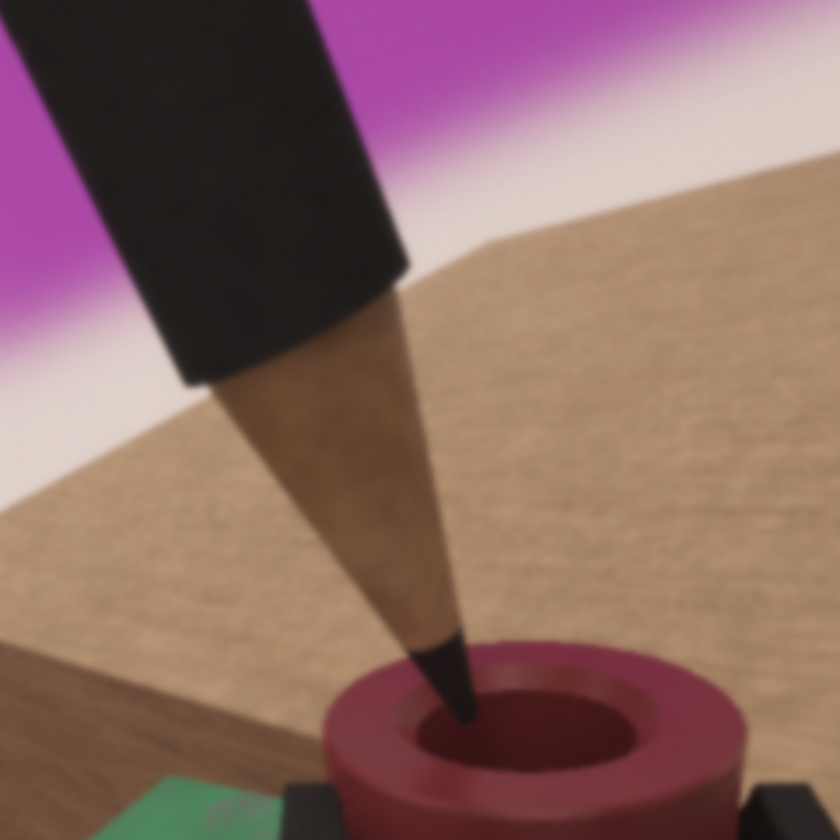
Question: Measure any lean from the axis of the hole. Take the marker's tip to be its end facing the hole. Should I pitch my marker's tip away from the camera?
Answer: No.
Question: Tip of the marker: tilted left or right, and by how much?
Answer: Right by 19.8°
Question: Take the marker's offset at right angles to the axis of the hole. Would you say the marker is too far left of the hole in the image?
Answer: Yes
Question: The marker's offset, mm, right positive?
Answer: -4 mm
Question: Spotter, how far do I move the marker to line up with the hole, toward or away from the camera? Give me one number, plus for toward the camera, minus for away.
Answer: -2 mm
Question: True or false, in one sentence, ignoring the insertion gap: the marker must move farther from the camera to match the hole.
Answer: True, it must move farther from the camera.
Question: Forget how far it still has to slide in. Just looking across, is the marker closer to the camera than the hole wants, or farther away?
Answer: closer
